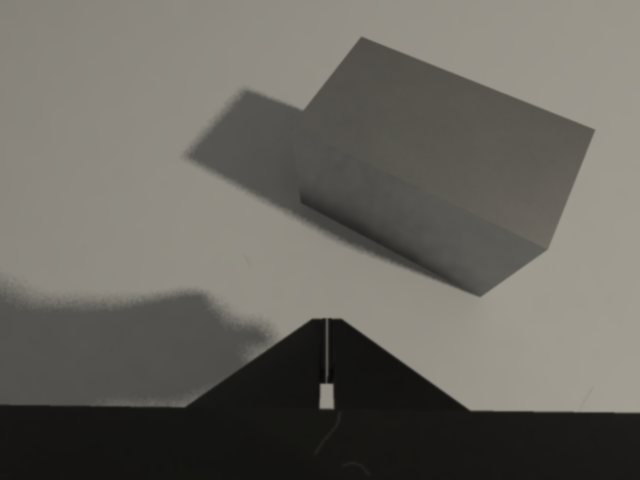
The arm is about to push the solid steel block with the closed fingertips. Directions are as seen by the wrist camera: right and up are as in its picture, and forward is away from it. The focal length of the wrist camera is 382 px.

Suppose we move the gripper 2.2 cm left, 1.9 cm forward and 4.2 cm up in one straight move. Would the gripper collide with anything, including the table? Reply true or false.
false

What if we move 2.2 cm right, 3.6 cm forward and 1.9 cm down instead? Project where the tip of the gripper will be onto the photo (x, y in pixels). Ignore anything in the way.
(382, 354)

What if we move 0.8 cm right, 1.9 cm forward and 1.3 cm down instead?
(349, 351)

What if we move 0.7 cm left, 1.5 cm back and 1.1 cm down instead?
(299, 381)

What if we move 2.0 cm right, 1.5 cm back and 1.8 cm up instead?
(410, 263)

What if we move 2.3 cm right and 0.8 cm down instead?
(407, 353)

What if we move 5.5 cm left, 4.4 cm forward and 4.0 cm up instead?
(187, 202)

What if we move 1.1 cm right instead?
(363, 324)

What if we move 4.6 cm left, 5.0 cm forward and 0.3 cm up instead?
(213, 290)
